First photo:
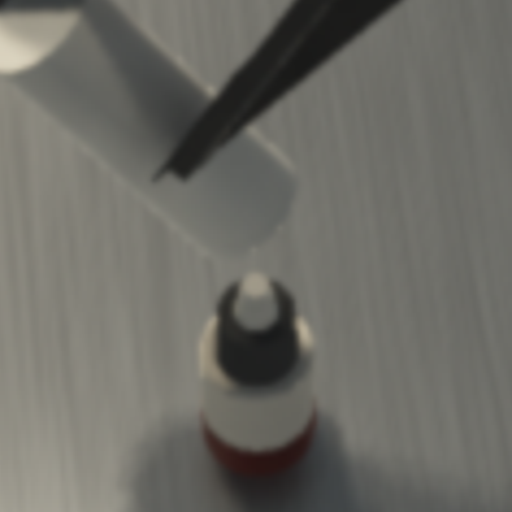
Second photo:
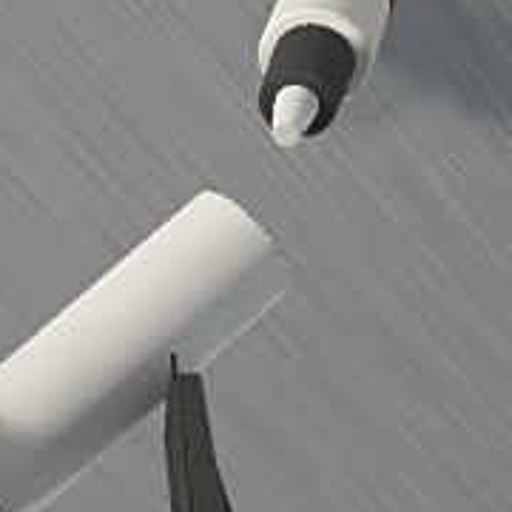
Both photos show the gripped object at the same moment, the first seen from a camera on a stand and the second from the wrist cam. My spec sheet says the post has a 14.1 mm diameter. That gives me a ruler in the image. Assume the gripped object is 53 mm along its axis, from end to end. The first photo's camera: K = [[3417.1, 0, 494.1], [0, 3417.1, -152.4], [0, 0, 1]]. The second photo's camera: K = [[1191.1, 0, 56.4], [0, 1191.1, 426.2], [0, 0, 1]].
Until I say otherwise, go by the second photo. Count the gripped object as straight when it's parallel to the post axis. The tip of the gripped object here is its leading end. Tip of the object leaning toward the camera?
Yes
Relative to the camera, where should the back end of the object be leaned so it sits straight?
Toward the camera
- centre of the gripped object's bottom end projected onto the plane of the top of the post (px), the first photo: [248, 289]
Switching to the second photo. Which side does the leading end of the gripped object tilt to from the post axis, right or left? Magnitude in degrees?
27 deg right
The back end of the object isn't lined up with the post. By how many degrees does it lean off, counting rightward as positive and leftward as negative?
-27°
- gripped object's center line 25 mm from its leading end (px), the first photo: [149, 120]
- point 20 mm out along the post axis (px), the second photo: [253, 218]
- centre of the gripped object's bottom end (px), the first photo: [246, 207]
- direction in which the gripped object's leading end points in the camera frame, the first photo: [0.53, 0.58, 0.62]
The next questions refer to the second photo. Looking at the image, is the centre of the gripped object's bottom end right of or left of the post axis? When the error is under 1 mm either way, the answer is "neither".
neither
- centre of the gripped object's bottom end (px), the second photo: [243, 243]
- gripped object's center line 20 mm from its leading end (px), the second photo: [142, 331]
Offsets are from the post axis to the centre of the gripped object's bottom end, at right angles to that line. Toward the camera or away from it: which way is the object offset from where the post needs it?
Away
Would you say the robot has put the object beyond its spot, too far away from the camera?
Yes
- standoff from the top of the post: 24.2 mm
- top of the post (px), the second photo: [285, 135]
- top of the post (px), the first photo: [255, 284]
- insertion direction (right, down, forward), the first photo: [-0.04, 0.62, 0.78]
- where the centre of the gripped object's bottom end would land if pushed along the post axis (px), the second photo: [281, 141]
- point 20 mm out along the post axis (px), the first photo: [254, 217]
